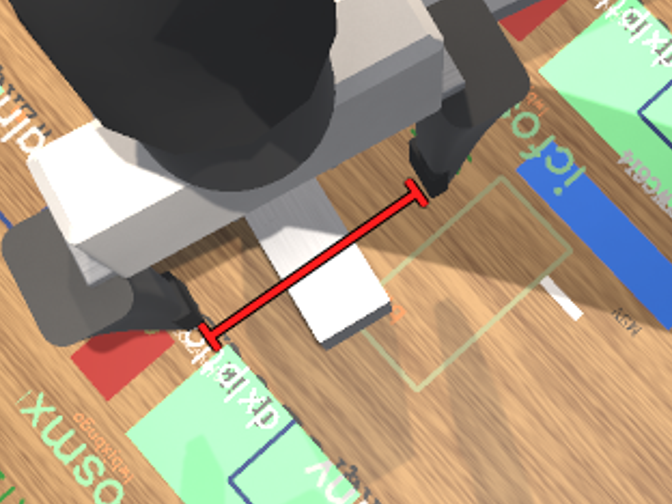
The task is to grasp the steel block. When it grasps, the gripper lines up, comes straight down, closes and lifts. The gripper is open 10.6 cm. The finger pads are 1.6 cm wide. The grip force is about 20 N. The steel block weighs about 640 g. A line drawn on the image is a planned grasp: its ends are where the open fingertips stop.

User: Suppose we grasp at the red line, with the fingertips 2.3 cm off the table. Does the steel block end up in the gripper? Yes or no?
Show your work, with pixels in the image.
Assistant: Open fingertips: (209, 336) and (416, 192)
Way in: clear.
The fingers overlap it by 0.9 cm from their tips.
Width at the pads: 3.4 cm
Once gripped, the pads press on it head-on.
Weight: about 640 g
Center of mass: (311, 249), 0.8 cm horizontally from the middle of where it's gripped
The pads can hold that.
Answer: Yes
